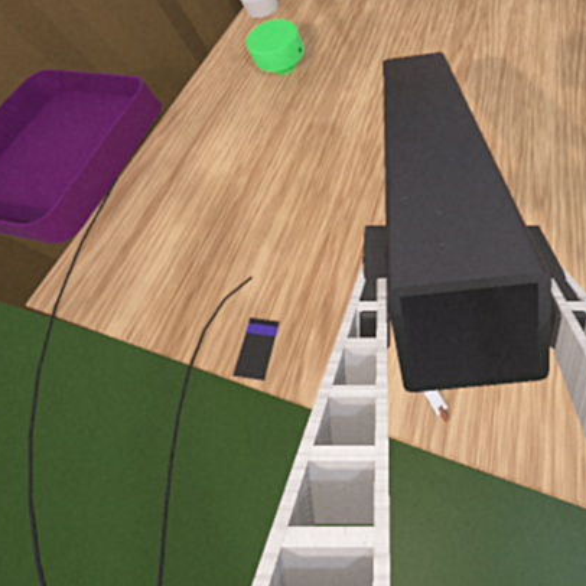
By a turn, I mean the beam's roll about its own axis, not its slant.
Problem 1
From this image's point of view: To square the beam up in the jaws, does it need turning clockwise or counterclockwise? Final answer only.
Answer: Clockwise
